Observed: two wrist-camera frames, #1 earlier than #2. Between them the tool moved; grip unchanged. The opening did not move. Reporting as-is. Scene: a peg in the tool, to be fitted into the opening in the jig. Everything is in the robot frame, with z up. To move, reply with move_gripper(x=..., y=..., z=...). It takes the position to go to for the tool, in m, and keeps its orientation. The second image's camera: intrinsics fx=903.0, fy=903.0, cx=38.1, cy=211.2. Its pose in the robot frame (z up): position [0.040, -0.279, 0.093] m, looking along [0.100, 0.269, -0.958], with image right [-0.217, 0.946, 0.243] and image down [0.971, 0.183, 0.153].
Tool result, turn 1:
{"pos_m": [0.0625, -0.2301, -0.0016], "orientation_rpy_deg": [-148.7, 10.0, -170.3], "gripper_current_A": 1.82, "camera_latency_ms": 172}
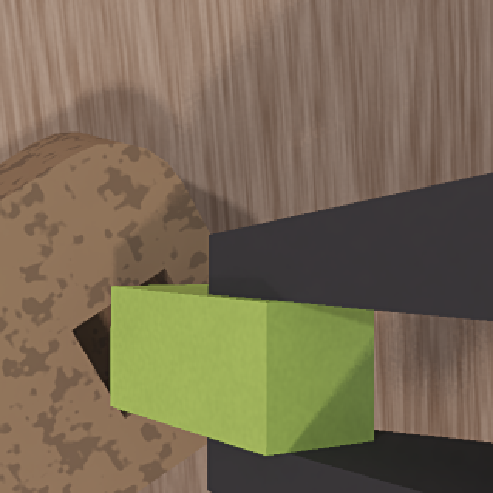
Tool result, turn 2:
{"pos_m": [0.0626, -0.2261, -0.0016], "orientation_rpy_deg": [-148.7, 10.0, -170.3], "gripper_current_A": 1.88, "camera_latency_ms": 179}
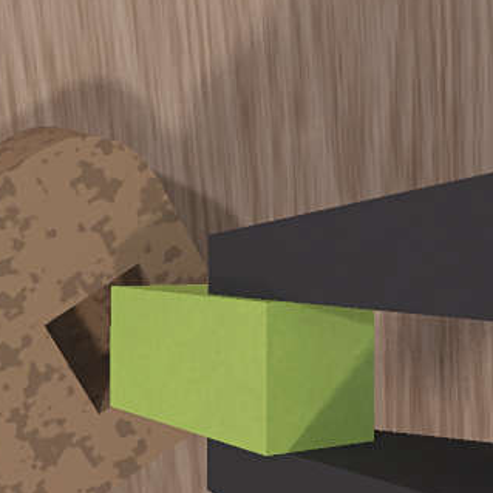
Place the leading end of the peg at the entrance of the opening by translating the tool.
move_gripper(x=0.0650, y=-0.2283, z=-0.0102)
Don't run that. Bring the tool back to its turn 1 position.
move_gripper(x=0.0625, y=-0.2301, z=-0.0016)
